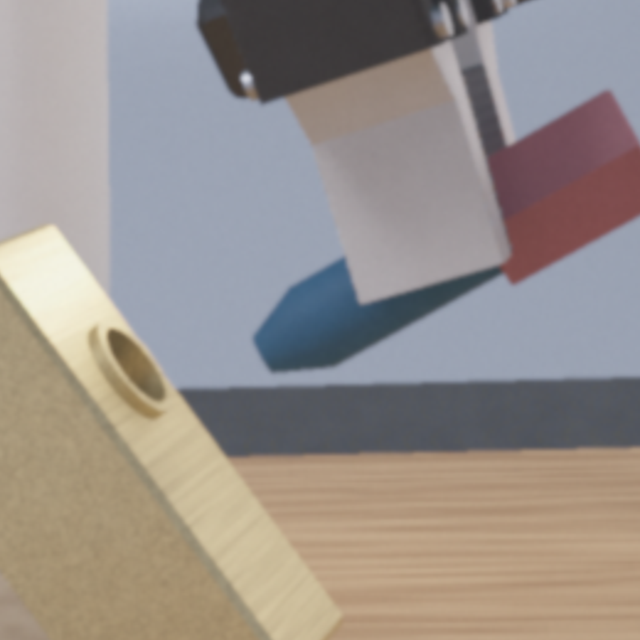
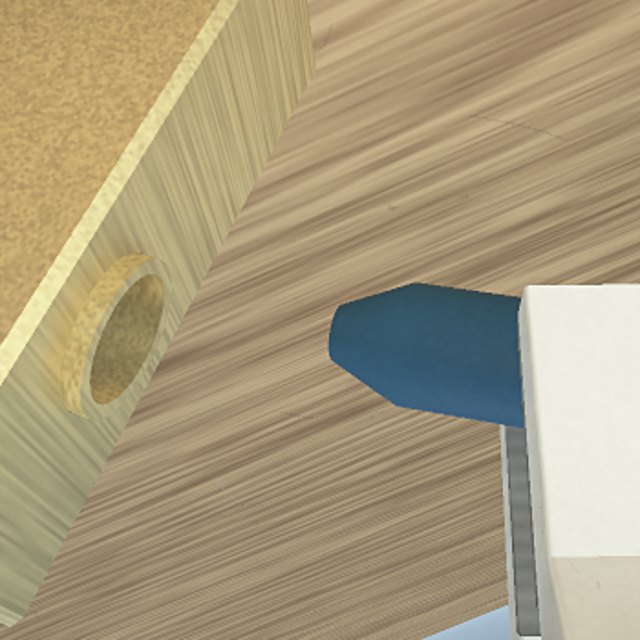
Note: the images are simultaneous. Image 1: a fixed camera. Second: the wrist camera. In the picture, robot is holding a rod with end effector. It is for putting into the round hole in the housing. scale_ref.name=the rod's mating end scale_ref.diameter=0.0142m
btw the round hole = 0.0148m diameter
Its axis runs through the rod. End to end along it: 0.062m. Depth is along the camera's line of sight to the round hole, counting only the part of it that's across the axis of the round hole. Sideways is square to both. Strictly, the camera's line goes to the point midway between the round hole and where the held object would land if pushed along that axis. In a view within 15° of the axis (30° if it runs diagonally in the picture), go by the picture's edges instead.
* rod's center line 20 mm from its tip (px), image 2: (505, 359)
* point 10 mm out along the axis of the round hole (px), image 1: (184, 327)
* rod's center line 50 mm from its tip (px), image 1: (563, 186)

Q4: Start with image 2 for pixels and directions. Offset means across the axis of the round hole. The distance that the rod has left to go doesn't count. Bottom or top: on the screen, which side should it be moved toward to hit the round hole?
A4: bottom
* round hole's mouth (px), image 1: (136, 364)
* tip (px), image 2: (337, 332)
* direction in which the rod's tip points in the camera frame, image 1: [-0.82, 0.45, 0.36]

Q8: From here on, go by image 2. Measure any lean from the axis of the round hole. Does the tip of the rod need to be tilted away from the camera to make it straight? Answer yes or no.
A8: no
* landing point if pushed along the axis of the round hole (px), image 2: (188, 279)
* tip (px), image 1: (262, 355)
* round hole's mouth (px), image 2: (129, 338)
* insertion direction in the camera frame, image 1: [-0.70, 0.52, 0.49]

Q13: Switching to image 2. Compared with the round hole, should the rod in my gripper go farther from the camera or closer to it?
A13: It should go closer to the camera.

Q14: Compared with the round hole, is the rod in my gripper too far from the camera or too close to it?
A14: It's too far from the camera.
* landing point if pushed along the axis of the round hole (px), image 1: (164, 428)

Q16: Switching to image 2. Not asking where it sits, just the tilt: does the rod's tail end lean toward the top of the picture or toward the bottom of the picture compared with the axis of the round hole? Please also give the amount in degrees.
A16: up, 10°

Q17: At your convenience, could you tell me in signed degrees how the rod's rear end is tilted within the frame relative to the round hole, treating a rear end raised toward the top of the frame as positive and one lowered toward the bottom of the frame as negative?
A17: +10°

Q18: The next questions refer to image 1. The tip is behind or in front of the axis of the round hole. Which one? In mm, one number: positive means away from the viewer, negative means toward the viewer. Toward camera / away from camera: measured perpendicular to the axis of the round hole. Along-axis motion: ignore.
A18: -7

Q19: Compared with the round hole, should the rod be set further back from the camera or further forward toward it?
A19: Further back

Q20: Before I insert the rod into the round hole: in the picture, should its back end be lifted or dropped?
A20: Lifted
